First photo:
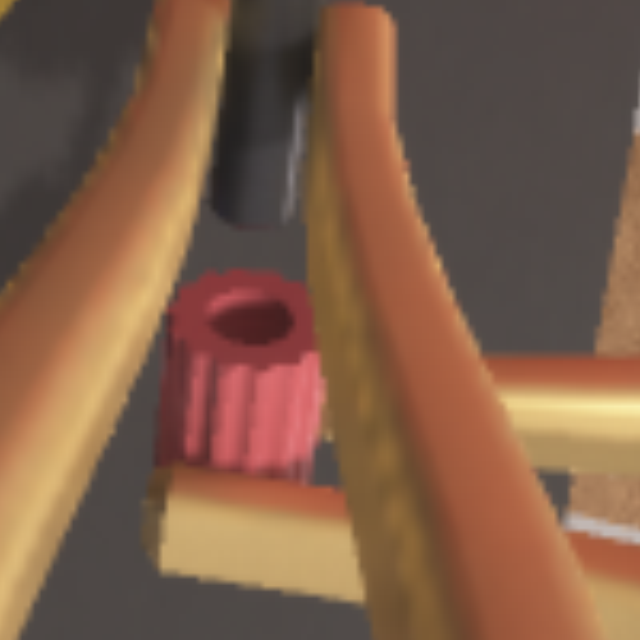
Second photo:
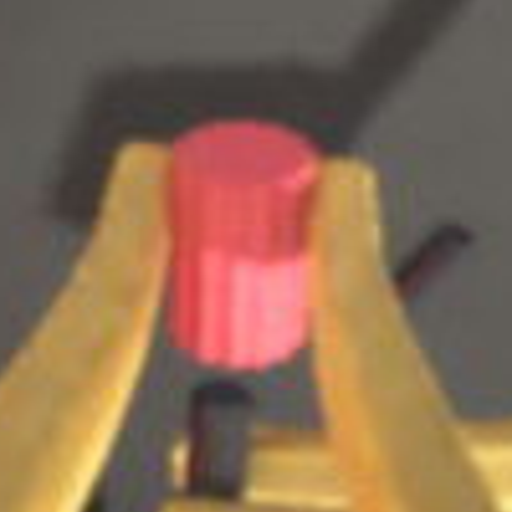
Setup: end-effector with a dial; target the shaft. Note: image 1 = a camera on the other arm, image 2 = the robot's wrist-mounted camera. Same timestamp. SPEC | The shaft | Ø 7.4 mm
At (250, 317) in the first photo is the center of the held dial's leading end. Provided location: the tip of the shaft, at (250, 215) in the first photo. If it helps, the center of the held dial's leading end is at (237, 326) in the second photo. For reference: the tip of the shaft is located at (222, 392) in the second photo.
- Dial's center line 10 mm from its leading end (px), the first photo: (239, 407)
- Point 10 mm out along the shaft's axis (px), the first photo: (238, 311)
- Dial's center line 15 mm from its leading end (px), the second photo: (242, 205)
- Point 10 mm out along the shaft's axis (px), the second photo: (228, 317)
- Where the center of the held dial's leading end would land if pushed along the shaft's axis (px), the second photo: (231, 399)
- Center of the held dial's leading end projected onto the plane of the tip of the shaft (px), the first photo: (262, 223)
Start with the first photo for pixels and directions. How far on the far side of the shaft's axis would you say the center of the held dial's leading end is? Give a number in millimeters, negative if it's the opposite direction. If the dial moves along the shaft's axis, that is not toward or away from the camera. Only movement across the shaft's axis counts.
-1
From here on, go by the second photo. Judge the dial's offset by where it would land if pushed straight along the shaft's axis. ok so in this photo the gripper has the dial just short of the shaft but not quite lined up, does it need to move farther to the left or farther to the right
farther to the left
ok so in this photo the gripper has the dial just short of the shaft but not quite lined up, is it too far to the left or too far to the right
too far to the right
